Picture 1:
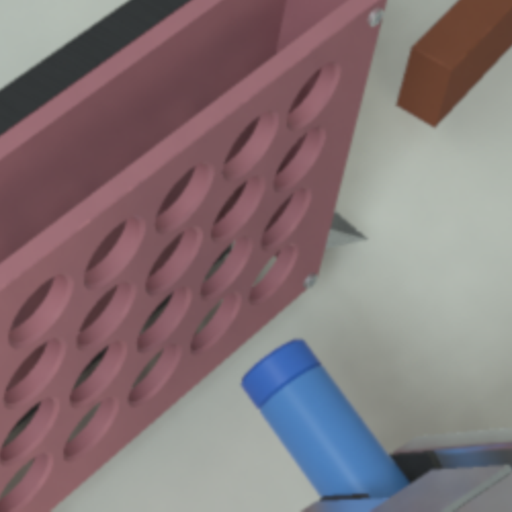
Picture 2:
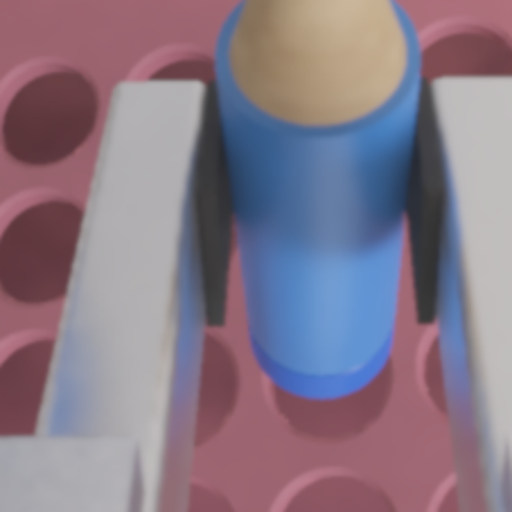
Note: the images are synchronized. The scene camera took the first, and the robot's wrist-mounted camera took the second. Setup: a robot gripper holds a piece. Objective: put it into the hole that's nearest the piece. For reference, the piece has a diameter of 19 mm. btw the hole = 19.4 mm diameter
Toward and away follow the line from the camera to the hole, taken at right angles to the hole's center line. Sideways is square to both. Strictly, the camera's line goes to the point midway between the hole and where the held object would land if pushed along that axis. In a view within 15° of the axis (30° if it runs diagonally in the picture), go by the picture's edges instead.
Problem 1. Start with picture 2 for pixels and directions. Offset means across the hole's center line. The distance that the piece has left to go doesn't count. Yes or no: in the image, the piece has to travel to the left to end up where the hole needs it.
Yes
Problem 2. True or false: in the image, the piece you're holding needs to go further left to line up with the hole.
True
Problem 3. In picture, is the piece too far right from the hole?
Yes
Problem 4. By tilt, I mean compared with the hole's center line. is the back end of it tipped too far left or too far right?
right
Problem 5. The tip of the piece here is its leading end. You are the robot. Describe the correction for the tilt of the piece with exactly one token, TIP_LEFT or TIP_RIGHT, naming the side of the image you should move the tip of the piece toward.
TIP_RIGHT
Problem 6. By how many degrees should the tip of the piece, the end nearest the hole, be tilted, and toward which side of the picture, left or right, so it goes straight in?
9° to the right
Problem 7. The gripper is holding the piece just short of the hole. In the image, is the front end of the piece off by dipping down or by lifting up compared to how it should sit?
down
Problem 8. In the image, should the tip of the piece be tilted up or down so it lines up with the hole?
up
